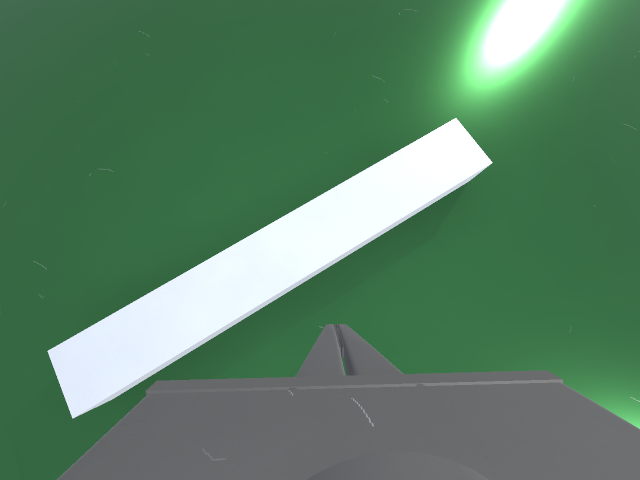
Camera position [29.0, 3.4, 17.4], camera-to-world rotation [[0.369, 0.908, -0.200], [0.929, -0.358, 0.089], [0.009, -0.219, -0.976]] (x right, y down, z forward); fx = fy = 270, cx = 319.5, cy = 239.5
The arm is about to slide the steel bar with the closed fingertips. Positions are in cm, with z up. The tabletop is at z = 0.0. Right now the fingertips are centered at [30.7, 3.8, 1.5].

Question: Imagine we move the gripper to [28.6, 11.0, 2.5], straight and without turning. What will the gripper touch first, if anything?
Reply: Nothing

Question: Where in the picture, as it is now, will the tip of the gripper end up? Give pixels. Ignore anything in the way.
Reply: [441, 243]

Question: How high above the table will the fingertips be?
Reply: 2.5 cm

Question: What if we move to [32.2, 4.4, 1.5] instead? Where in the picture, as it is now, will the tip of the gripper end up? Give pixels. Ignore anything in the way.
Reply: [355, 349]

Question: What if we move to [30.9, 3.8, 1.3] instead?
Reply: [336, 330]

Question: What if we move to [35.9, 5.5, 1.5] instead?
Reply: [403, 410]
